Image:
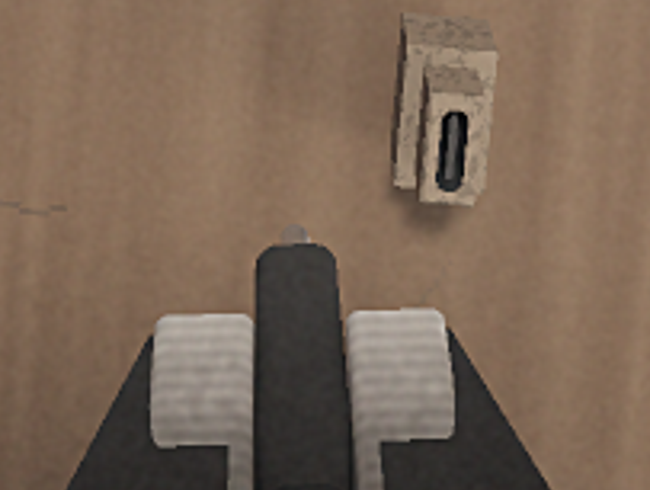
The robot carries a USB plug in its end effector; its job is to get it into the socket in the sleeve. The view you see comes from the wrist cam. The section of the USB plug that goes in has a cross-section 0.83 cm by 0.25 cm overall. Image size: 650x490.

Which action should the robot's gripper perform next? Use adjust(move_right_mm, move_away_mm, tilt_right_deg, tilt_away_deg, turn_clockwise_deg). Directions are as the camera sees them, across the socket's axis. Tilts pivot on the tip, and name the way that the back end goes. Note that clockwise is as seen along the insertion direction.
adjust(15.9, -1.6, -2, -1, 5)

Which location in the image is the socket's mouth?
(452, 151)

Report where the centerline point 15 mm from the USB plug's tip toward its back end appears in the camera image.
(298, 363)

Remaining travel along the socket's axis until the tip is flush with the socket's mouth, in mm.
17.8 mm

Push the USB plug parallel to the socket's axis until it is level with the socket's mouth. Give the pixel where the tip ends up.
(297, 179)

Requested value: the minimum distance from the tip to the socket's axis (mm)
15.9 mm
